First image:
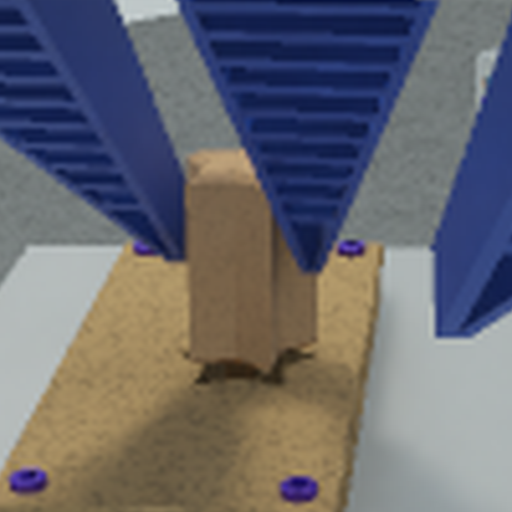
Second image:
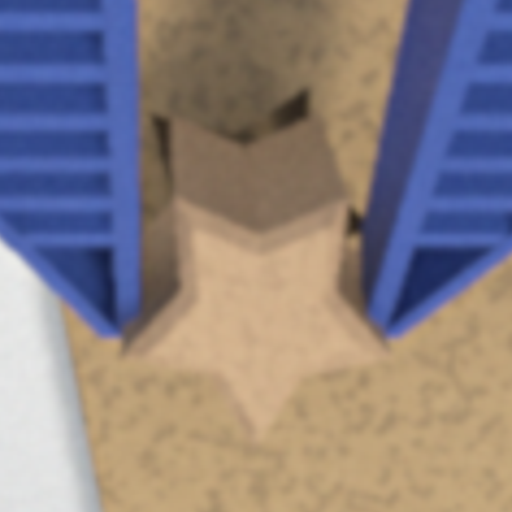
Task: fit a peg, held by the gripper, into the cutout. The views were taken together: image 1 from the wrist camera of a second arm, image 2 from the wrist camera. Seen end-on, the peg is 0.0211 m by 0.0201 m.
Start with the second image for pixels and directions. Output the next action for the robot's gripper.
Twist the peg 10° anticlockwise, as seen from its rear end. Then guide it straight in.
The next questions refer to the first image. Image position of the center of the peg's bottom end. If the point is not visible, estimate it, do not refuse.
[247, 350]
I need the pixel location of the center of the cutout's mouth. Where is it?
[245, 361]
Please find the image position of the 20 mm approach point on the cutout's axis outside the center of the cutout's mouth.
[242, 239]
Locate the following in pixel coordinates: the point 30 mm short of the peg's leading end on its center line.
[245, 161]
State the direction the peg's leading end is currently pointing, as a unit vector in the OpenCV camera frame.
[0.06, 0.84, 0.54]
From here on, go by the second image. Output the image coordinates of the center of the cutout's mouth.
[245, 208]
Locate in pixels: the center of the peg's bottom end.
[242, 212]
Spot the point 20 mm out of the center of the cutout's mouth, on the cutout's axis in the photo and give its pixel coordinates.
[258, 276]
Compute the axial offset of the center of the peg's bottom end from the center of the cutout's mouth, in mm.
2.0 mm
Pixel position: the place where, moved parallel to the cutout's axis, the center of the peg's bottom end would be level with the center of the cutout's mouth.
[241, 206]
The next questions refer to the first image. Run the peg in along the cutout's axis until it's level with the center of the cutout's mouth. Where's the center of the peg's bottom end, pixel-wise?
[247, 362]
